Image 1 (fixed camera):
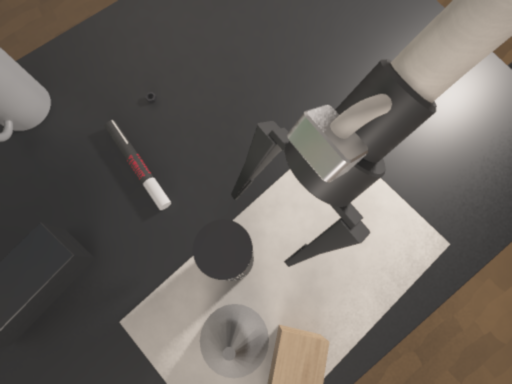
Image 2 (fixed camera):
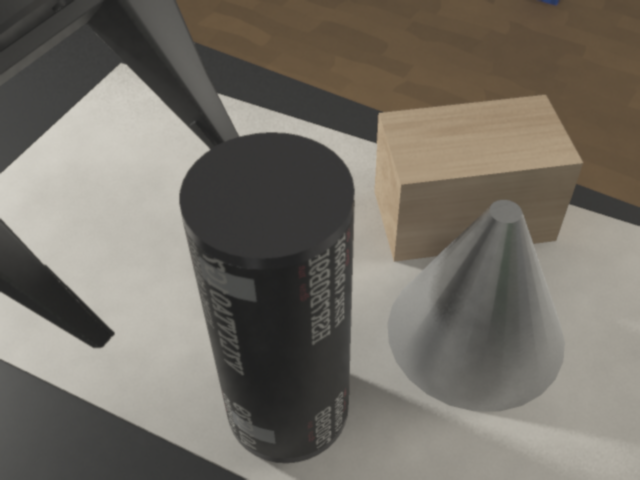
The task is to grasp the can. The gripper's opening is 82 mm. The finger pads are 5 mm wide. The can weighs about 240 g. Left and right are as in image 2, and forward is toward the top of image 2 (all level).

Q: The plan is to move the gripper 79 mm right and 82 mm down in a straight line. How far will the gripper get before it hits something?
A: About 49 mm
